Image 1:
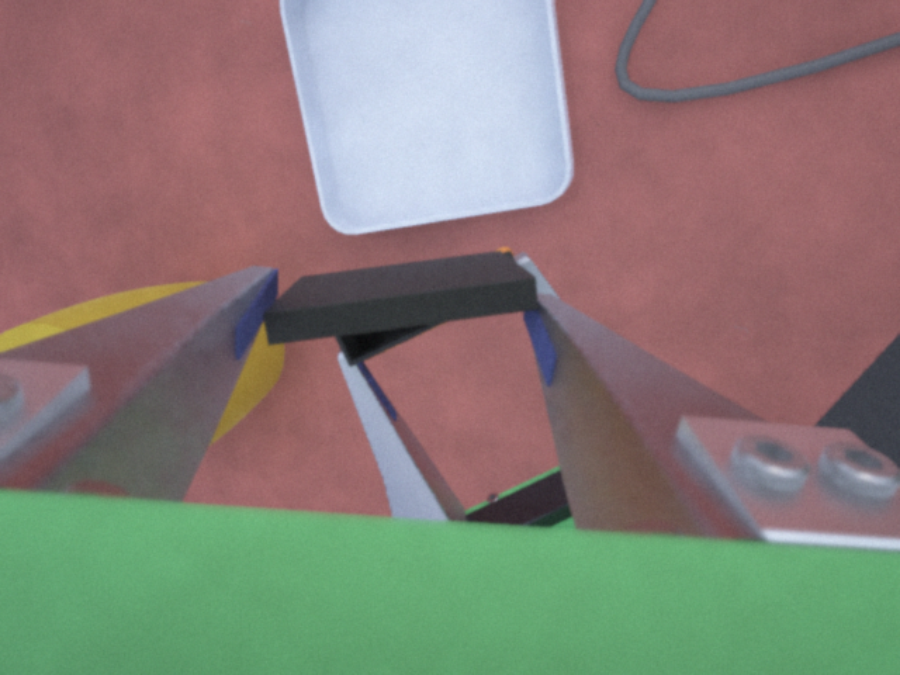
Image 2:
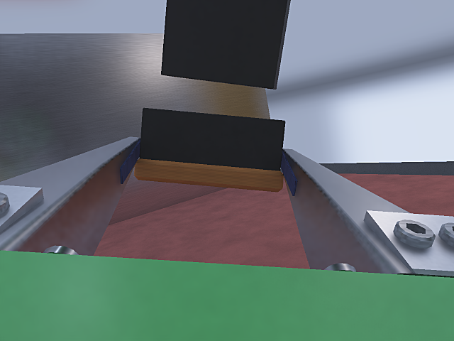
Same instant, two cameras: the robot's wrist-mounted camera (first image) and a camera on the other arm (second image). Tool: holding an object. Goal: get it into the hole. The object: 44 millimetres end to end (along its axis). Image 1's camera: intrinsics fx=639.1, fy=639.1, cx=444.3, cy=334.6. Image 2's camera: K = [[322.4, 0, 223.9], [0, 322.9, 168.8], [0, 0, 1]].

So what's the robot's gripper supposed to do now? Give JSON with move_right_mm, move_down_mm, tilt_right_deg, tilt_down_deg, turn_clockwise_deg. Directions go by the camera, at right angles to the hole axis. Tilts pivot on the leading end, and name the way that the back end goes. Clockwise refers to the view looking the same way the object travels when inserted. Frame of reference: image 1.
{"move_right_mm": 5.2, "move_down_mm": 9.3, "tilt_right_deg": -6, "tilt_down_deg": -7, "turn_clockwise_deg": -19}
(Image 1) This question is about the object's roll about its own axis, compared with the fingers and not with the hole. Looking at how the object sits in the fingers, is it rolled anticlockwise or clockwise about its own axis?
Anticlockwise
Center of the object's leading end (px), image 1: (402, 275)
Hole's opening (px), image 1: (428, 309)
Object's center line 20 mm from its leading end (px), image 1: (402, 289)
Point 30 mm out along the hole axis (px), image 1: (419, 320)
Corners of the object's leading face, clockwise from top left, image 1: (301, 276), (500, 250), (502, 274), (305, 300)
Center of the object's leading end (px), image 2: (216, 82)
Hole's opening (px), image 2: (214, 115)
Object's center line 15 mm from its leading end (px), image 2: (221, 42)
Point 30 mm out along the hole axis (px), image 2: (221, 32)
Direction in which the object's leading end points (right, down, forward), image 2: [-0.13, 0.96, 0.24]
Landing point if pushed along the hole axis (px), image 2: (213, 117)
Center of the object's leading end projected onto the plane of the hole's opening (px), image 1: (408, 274)
